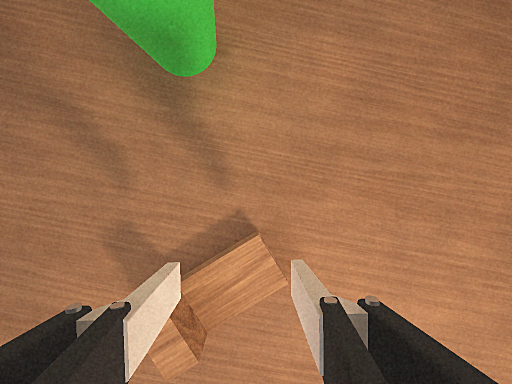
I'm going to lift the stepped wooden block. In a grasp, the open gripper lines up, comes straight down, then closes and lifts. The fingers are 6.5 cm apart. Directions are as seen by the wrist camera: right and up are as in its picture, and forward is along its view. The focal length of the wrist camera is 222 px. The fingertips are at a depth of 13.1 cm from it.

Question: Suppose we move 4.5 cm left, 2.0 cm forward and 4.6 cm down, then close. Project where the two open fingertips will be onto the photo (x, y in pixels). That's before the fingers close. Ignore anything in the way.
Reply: (123, 337) and (220, 334)

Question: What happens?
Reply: It's held firmly, and lifts cleanly.

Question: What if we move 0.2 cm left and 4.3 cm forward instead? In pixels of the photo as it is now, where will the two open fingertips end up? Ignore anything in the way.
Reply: (196, 258) and (279, 256)

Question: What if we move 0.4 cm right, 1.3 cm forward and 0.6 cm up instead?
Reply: (193, 263) and (294, 261)

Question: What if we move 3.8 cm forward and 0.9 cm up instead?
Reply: (197, 248) and (283, 246)

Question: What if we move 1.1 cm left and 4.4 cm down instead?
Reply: (161, 356) and (271, 353)

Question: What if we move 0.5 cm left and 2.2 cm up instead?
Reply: (171, 242) and (282, 240)

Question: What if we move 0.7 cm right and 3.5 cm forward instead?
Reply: (206, 261) and (293, 260)

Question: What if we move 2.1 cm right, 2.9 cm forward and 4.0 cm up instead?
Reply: (222, 209) and (313, 207)
